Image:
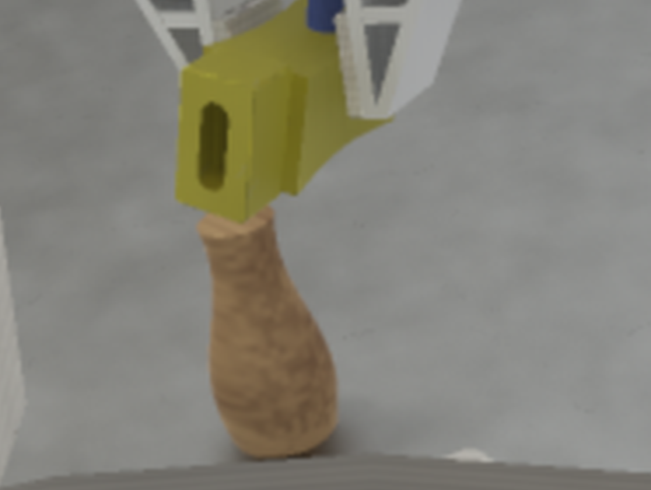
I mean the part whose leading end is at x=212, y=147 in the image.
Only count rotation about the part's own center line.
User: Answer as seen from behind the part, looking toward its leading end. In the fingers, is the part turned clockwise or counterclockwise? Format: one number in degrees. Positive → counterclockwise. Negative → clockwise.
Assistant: 16

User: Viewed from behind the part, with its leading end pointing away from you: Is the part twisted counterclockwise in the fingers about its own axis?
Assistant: yes
